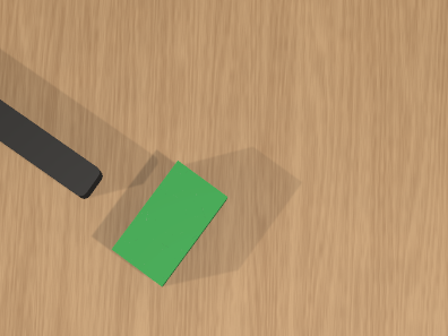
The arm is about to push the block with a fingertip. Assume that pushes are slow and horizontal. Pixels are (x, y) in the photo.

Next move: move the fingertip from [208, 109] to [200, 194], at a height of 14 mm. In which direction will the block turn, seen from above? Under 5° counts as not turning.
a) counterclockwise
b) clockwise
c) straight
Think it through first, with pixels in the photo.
In the photo, it goes mostly down.
The center of mass is at [170, 224].
The push's line passes right of the center of mass.
Pushing down, right of the center of mass, turns it clockwise.
Answer: b
